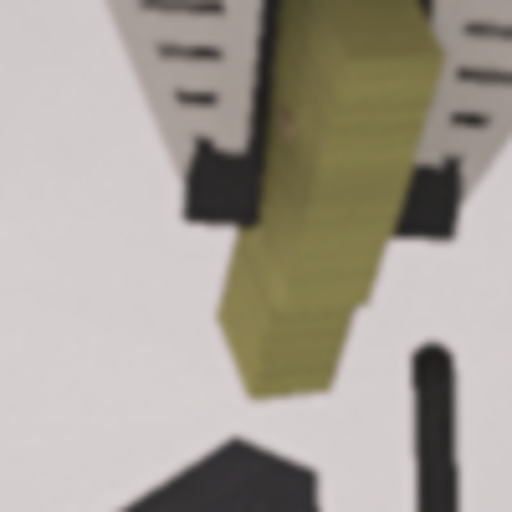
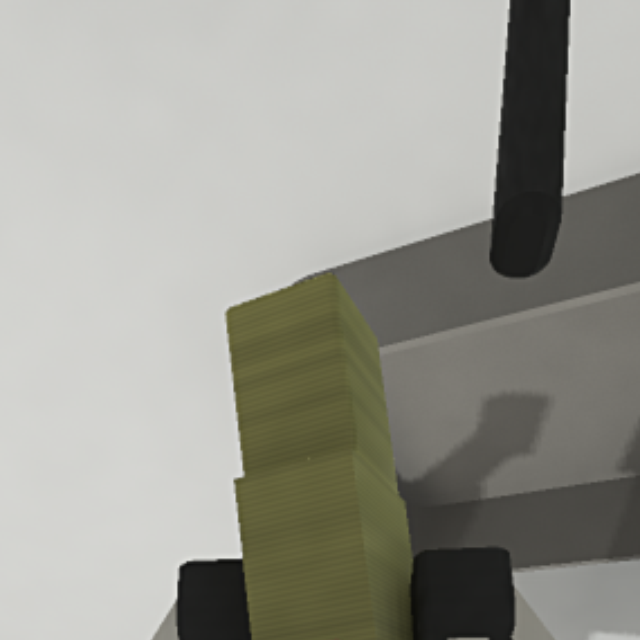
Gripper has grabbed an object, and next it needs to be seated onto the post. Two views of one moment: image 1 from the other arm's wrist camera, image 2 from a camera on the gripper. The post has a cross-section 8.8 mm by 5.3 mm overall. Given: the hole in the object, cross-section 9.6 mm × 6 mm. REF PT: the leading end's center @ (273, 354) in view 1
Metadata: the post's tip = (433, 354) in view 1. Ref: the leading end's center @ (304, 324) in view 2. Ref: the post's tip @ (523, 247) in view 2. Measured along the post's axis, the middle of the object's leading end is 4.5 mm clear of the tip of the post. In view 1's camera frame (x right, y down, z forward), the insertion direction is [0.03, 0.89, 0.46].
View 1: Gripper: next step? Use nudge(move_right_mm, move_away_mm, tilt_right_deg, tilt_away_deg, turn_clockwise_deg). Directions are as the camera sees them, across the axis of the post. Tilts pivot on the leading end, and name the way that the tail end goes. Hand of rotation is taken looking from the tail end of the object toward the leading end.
nudge(18.5, 5.8, -14, 17, 18)
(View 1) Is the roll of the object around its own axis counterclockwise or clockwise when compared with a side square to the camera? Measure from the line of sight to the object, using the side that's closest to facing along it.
counterclockwise
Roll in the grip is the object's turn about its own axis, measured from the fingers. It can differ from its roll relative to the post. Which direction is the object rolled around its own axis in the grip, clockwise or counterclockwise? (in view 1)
counterclockwise
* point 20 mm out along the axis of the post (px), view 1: (428, 202)
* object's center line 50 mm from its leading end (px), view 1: (366, 10)
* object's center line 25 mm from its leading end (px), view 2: (337, 588)
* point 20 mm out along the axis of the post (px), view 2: (512, 438)
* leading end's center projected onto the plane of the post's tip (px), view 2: (311, 287)
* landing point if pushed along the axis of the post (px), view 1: (275, 388)
